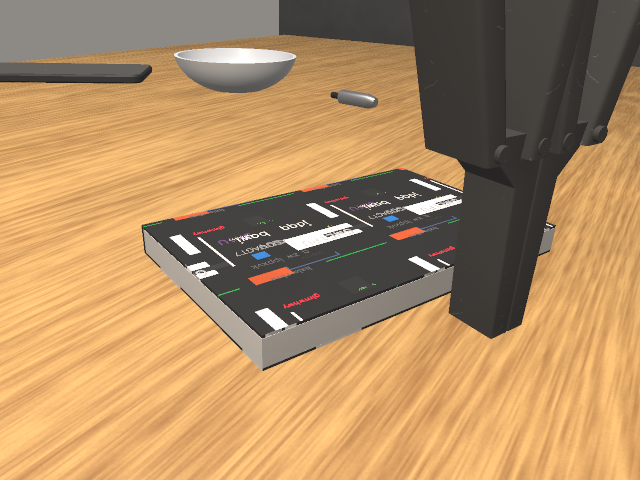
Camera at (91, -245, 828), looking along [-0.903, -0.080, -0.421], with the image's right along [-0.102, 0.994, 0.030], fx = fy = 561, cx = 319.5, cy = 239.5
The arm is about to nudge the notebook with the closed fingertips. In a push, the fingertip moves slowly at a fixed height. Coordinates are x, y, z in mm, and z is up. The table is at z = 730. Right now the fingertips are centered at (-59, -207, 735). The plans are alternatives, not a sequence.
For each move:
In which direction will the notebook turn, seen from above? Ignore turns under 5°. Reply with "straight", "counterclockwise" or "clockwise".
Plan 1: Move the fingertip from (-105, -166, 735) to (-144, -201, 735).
counterclockwise
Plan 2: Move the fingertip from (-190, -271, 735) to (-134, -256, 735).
straight
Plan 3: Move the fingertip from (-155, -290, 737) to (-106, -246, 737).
straight
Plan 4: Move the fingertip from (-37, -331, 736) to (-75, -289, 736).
straight
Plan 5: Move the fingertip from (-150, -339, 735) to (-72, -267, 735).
counterclockwise
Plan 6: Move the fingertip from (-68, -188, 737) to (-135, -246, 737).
counterclockwise
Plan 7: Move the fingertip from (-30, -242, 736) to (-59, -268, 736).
clockwise
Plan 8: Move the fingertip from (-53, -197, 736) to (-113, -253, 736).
straight
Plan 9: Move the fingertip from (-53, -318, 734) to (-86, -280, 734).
straight
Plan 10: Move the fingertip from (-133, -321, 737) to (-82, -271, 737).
counterclockwise
